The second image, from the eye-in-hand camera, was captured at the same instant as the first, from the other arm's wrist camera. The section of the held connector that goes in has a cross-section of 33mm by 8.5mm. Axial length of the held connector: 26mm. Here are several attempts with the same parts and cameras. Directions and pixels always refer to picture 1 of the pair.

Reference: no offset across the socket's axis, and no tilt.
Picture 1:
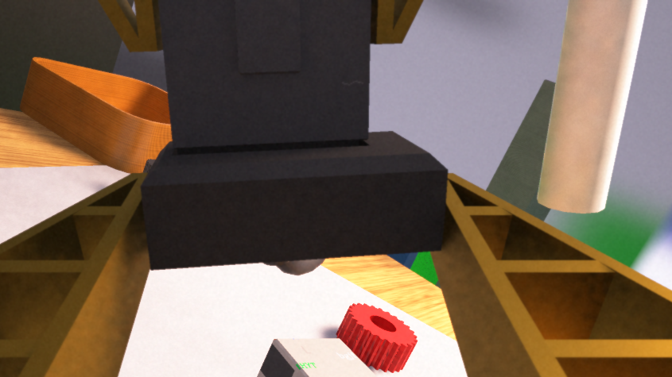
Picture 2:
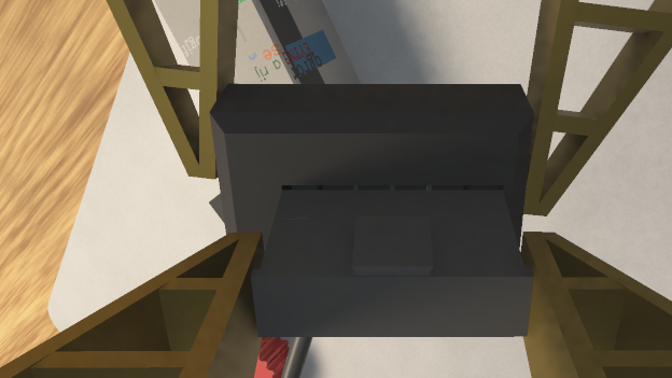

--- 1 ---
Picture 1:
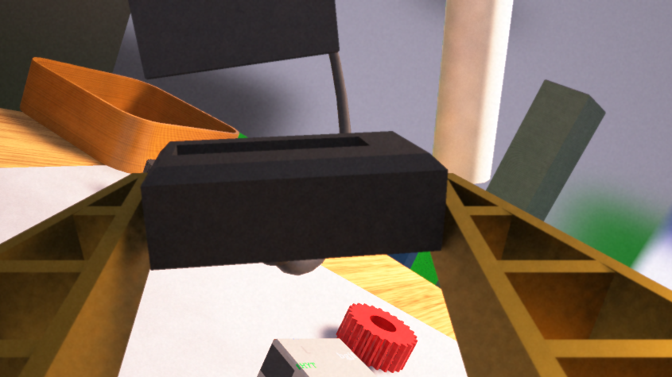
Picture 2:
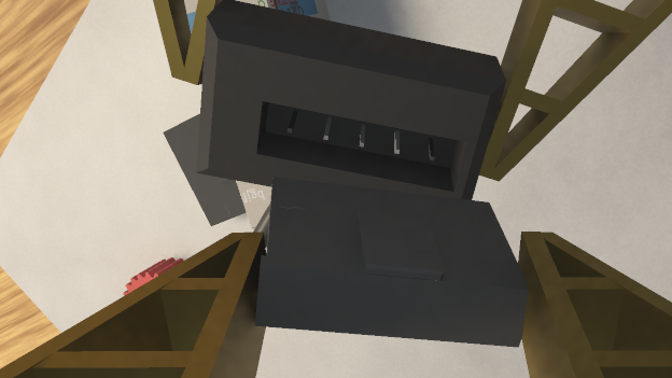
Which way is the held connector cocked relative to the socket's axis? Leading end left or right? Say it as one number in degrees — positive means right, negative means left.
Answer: 6
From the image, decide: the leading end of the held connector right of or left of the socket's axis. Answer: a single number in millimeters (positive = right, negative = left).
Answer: -4
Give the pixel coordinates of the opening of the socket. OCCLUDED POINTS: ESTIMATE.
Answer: (270, 145)
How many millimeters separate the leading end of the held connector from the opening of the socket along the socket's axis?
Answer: 14 mm

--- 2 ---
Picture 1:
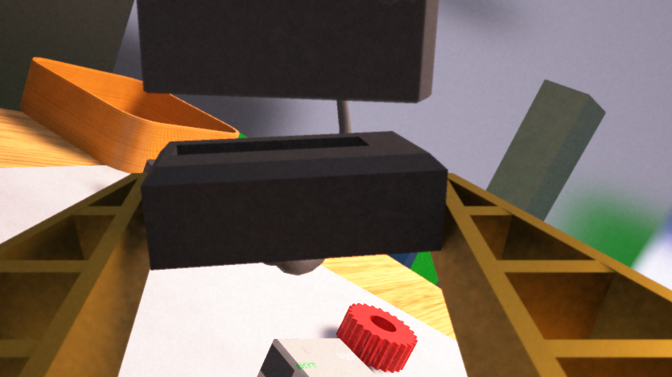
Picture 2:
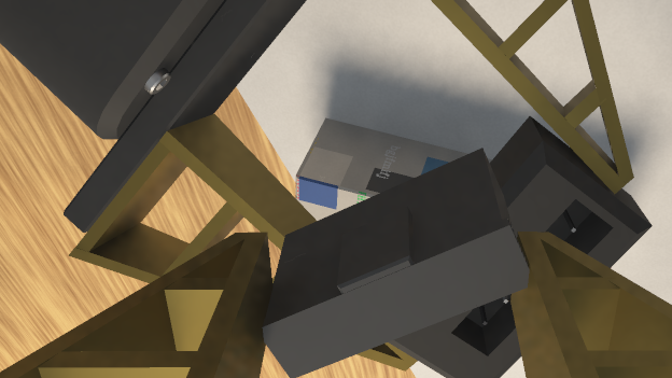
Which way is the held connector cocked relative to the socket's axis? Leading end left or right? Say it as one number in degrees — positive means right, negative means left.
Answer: -2
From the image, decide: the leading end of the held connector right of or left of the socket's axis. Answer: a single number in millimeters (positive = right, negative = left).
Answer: 2
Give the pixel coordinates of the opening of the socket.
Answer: (270, 145)
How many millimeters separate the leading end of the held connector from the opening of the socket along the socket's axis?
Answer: 12 mm

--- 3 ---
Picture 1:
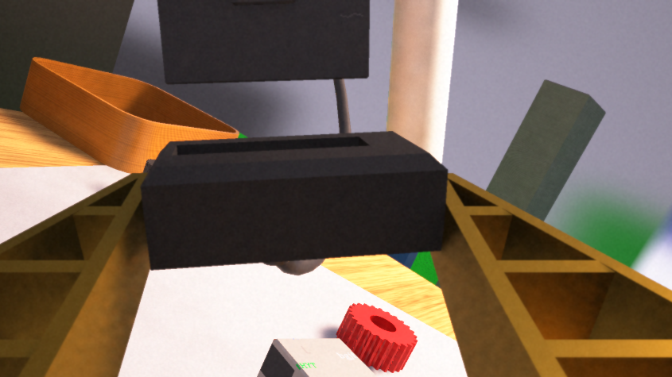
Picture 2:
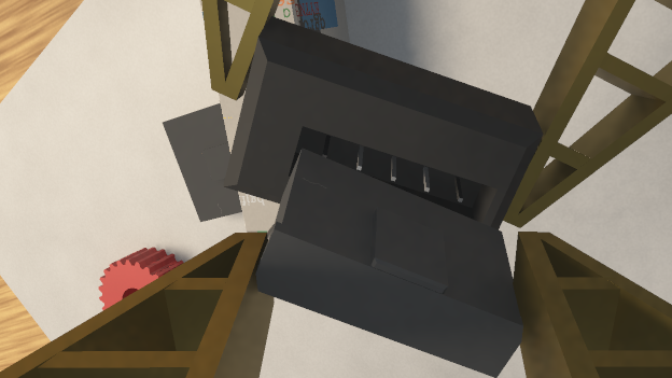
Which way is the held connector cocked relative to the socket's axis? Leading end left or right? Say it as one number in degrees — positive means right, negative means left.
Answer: 0
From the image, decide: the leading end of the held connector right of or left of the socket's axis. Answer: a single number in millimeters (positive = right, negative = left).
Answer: 0
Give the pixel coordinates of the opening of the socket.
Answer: (270, 145)
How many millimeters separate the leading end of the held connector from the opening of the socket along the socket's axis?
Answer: 11 mm

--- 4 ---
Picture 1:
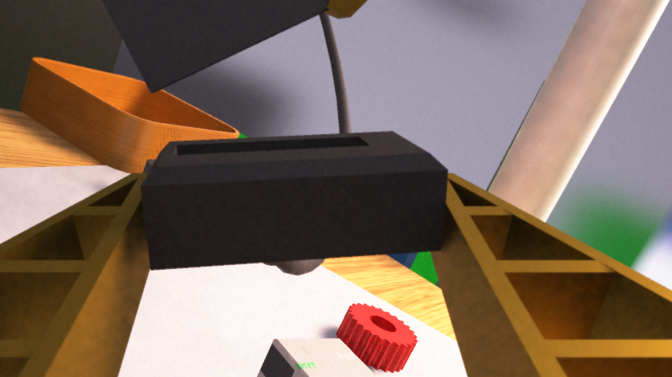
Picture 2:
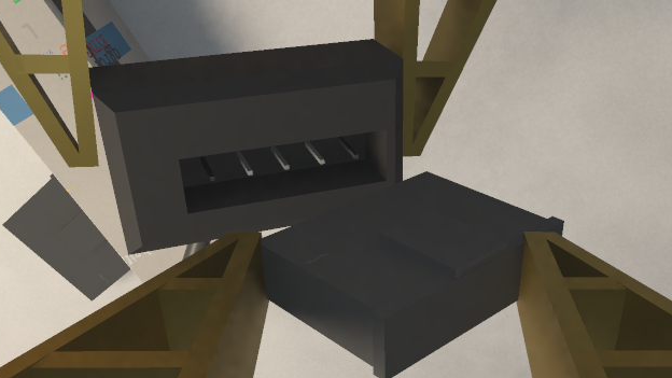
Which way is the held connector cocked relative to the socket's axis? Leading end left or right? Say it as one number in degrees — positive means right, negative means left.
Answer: 22
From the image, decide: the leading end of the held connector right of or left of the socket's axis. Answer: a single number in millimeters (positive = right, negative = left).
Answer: -4
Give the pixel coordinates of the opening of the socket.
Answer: (270, 145)
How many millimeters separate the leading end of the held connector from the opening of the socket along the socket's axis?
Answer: 16 mm
